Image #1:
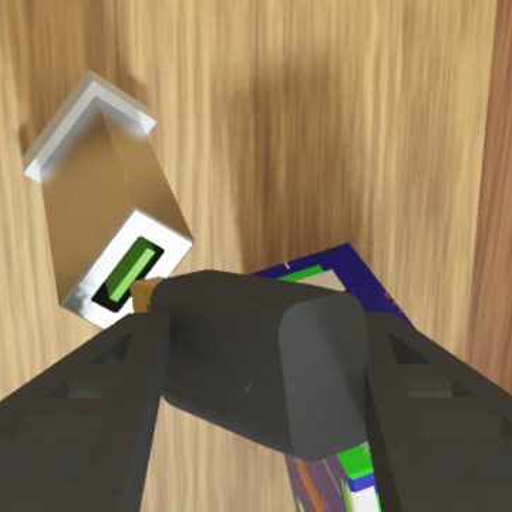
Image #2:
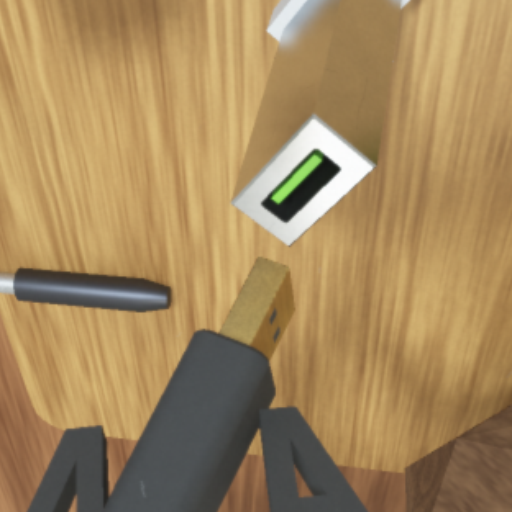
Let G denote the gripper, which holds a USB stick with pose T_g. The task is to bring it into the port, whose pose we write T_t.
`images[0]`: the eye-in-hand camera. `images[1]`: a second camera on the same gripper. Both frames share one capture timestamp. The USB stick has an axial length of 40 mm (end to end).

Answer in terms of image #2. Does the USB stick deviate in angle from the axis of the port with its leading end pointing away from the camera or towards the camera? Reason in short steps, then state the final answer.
If it were straight, the USB stick would be seen about 42° from end-on
It's seen about 67° from end-on
Its tail end leans 67 - 42 = 25° away from the camera, so its leading end points towards the camera
Final answer: Towards
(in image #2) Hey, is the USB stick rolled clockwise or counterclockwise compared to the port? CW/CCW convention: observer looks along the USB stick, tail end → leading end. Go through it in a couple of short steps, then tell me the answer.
Across its leading end, its midline runs from [262, 277] to [293, 289]
Matched to the port, that would run from [264, 273] to [291, 292]
So it's rolled about 37° counterclockwise
Final answer: Counterclockwise
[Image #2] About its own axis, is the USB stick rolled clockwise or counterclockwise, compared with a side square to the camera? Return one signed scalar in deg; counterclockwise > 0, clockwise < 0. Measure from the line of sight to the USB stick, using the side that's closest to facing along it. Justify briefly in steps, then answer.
Across its leading end, its midline runs from [262, 277] to [293, 289]
Square to the camera, that would run from [262, 275] to [293, 291]
So it's rolled about 17° counterclockwise
Final answer: 17
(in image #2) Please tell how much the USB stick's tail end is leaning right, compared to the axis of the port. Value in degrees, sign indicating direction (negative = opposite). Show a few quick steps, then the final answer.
Leading end at [278, 283]
30 mm back along its center line: [176, 482]
If it were straight, that would be at [236, 460]
The difference has a component of 56.8 px left
At about 8.35 px/mm, that's 56.8 / 8.35 = 6.8 mm
Its tail end leans asin(6.8 / 30) = 13° that way, so its leading end points right
Final answer: -13
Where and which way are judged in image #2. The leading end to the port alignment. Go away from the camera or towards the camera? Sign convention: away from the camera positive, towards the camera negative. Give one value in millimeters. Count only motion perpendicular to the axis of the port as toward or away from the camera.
-2.5
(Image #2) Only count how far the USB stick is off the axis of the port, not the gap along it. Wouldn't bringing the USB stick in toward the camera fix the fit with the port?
Yes
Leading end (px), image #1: [149, 324]
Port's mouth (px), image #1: [128, 275]
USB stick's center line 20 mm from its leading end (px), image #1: [224, 345]
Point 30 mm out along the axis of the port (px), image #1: [163, 397]
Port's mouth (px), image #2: [300, 187]
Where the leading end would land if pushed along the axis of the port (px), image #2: [296, 201]
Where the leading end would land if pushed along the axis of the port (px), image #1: [130, 260]
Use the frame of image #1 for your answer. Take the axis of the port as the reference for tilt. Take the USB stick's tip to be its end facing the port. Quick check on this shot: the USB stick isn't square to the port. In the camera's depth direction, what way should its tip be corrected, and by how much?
Toward the camera, 18°
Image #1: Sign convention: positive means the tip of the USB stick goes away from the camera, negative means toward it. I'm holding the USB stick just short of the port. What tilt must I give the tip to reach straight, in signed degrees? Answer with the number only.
-18
